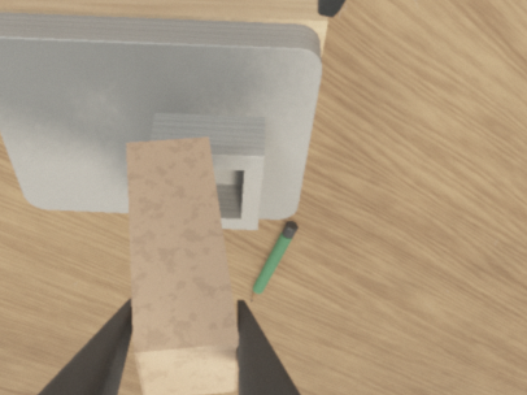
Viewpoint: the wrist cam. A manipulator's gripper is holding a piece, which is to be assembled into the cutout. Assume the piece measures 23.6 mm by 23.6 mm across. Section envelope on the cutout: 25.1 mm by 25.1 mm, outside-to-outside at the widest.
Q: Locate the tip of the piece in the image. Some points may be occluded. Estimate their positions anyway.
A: x=169, y=168

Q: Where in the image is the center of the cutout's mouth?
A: x=206, y=194

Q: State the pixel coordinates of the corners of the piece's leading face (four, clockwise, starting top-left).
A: x=129, y=142, x=205, y=137, x=206, y=190, x=137, y=196

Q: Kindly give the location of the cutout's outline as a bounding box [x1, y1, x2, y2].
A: [168, 167, 244, 219]

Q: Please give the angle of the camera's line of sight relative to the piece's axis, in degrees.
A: 44

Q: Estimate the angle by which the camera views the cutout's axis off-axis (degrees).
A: 48

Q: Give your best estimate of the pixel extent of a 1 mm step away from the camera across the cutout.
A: 1.9

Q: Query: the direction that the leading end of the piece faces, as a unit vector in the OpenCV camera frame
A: [-0.11, -0.81, 0.57]

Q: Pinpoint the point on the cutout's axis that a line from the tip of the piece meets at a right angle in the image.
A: x=204, y=223

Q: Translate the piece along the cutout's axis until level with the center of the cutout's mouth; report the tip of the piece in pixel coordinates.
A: x=173, y=138

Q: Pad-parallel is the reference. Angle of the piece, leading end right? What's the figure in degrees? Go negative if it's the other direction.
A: -7

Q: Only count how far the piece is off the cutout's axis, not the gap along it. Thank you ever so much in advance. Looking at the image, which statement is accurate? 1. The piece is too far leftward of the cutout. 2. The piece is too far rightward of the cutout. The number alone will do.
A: 1

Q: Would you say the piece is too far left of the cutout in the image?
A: Yes

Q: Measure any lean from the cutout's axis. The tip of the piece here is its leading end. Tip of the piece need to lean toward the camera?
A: Yes

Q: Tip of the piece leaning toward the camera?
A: No

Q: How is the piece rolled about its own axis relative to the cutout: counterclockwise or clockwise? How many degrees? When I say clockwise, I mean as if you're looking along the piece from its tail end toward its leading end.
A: 0°

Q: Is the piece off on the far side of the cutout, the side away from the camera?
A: No

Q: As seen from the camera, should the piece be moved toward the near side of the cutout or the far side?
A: far

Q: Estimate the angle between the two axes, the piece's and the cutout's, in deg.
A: 9
